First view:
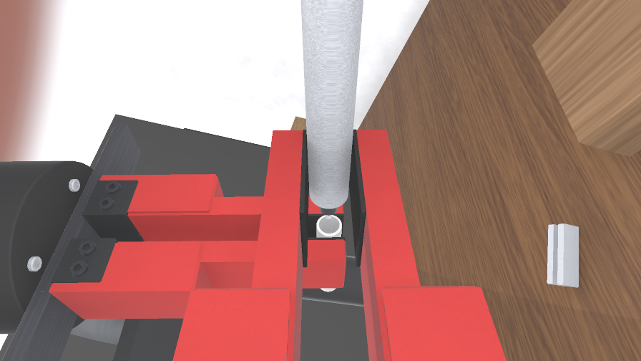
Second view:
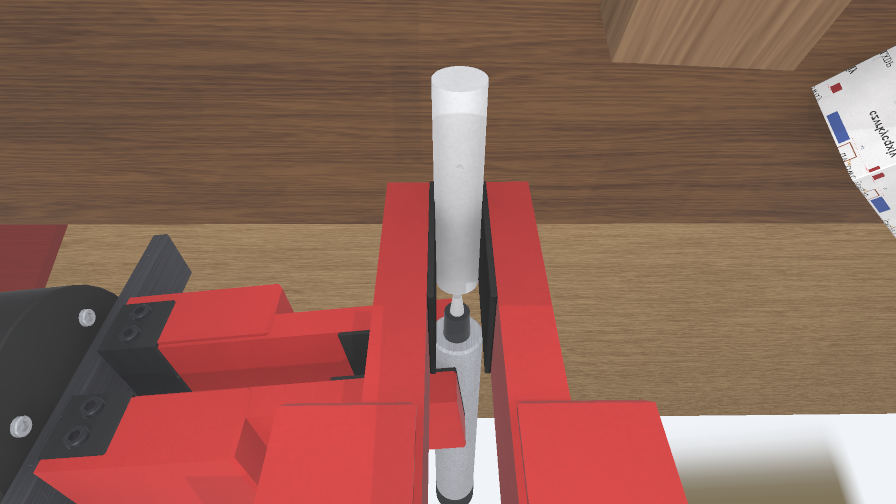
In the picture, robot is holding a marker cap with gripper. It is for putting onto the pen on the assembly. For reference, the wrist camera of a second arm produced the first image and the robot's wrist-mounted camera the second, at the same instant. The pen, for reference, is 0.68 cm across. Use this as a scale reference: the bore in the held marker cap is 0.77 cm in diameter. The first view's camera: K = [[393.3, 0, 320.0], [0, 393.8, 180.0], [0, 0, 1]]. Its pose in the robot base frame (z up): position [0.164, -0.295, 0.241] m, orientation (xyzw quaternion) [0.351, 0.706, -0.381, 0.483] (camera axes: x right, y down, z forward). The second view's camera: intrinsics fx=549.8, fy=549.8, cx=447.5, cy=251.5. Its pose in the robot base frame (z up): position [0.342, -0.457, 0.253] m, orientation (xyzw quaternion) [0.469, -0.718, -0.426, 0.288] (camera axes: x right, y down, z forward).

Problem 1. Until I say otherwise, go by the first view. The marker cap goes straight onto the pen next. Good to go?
Yes. It's lined up and straight, so slide it straight on.
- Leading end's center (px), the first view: (329, 224)
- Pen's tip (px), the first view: (328, 216)
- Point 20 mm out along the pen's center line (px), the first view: (327, 245)
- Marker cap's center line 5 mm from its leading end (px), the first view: (329, 231)
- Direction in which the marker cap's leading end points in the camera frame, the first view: [-0.01, -0.64, -0.77]
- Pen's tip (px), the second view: (457, 295)
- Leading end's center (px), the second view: (457, 280)
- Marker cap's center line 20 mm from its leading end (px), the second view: (458, 211)
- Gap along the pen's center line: 4.9 mm
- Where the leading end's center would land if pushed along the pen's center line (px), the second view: (457, 294)
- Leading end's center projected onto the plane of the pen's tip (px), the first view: (329, 217)
